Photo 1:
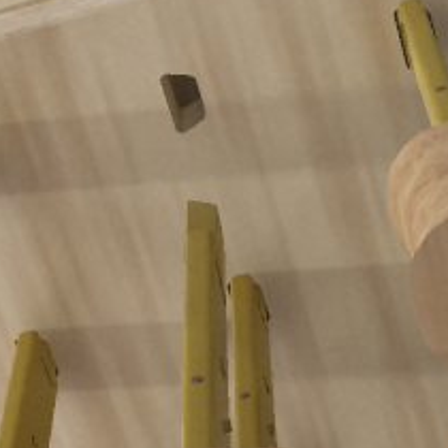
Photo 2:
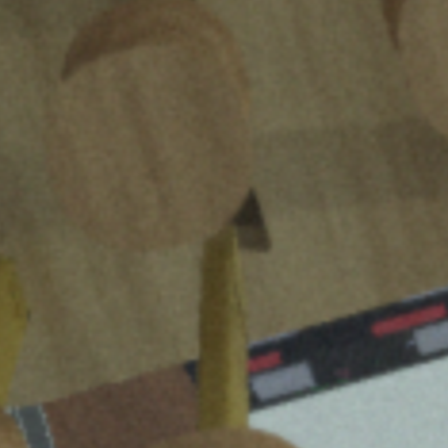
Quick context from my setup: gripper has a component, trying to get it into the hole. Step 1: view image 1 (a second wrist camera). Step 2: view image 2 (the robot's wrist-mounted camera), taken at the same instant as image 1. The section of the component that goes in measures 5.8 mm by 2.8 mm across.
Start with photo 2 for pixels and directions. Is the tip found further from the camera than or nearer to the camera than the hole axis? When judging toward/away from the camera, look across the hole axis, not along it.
nearer
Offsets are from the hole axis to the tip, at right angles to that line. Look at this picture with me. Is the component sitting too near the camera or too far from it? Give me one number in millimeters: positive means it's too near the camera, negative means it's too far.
+4 mm
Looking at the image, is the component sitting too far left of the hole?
Yes
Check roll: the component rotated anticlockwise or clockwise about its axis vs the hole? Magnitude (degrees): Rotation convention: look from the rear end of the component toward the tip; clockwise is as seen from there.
clockwise, 6 deg
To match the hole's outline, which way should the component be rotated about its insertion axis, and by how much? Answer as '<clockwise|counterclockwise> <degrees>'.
counterclockwise 6
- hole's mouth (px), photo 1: [184, 101]
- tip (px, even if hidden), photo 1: [205, 223]
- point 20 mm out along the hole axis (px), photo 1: [182, 179]
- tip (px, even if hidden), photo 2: [223, 256]
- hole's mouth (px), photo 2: [245, 223]
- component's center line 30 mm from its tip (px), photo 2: [224, 404]
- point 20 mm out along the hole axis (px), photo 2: [248, 299]
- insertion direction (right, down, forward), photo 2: [0.01, -0.14, 0.99]
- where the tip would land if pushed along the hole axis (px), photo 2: [223, 182]
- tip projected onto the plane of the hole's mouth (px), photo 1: [205, 138]
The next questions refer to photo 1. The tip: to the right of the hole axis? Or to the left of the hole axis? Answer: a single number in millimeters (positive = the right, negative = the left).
+2
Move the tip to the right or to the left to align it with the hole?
left
